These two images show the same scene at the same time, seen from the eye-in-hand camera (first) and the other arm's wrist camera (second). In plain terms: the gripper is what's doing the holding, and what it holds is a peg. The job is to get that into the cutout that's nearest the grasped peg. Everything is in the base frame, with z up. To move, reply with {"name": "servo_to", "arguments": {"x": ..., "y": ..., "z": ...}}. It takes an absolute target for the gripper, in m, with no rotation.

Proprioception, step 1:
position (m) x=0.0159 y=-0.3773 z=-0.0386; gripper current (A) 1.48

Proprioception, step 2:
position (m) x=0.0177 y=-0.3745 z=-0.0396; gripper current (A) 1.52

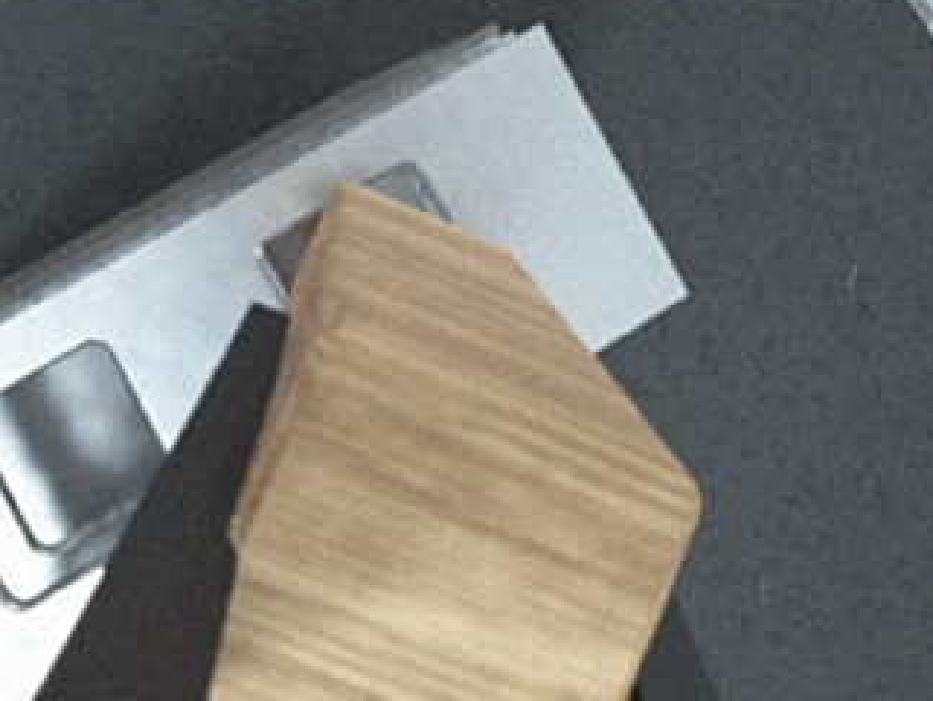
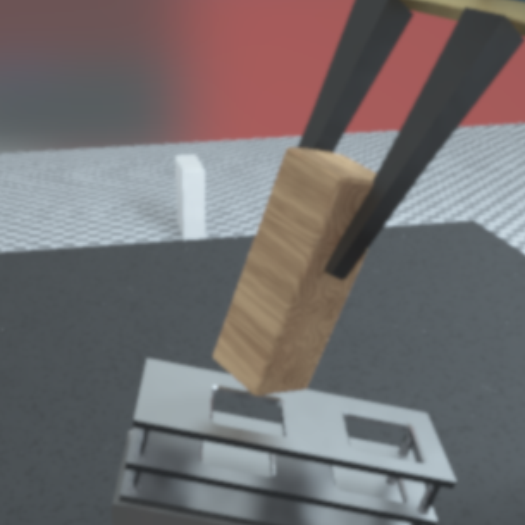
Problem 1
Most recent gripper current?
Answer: 1.52 A
